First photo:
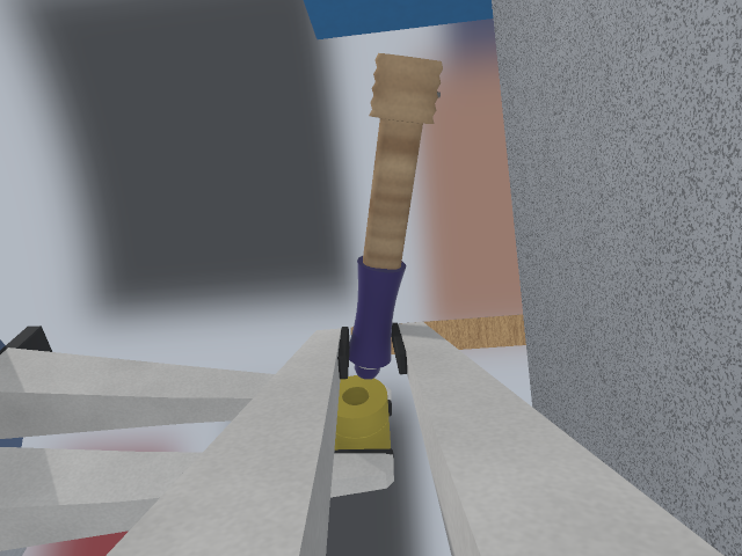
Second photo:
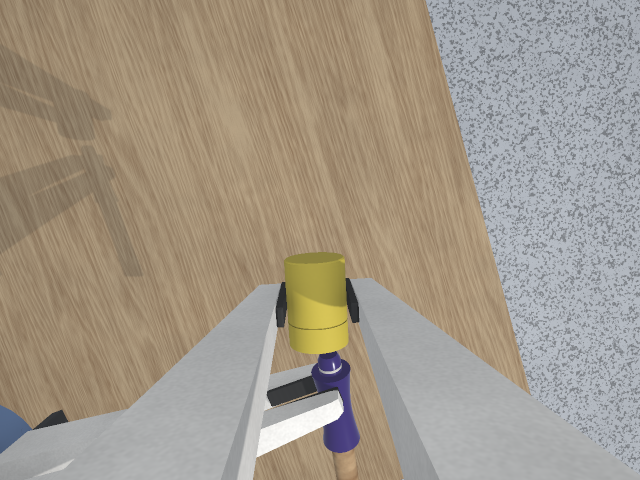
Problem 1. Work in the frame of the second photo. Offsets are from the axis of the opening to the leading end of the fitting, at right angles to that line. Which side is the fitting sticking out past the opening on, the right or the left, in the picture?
right

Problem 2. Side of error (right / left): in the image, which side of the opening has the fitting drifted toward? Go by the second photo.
Right

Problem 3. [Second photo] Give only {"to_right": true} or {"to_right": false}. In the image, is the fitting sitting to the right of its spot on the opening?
{"to_right": true}

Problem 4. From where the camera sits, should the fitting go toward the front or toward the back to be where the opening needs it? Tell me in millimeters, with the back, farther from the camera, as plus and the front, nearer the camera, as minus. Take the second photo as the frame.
-3.1 mm

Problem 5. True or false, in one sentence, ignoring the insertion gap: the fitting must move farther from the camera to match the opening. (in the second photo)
False, it must not move farther from the camera.

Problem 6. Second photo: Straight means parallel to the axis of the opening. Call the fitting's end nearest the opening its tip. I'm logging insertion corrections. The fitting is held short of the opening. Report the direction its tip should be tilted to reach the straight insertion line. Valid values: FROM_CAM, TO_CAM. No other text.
FROM_CAM

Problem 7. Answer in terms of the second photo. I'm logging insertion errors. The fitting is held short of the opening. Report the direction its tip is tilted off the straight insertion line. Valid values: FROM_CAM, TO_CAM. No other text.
TO_CAM

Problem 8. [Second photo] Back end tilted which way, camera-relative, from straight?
Away from the camera.

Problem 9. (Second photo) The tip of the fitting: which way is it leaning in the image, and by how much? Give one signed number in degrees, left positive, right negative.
5°

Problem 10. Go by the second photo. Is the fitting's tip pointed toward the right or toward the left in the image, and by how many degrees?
Toward the left, 5°

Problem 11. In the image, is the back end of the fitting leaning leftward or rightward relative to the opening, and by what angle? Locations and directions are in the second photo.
Rightward, 5°
